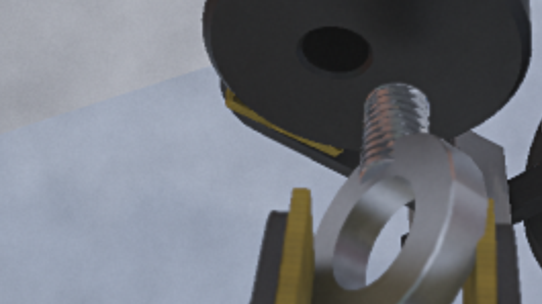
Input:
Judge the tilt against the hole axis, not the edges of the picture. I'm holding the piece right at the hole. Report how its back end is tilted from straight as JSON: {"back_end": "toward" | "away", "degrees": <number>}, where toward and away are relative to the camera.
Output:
{"back_end": "toward", "degrees": 5}
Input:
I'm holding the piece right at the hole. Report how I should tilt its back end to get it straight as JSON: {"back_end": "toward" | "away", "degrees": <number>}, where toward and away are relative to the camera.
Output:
{"back_end": "away", "degrees": 5}
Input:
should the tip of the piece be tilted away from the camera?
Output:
no
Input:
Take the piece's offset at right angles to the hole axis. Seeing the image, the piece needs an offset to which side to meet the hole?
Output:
The left
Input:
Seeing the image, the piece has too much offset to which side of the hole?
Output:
The right
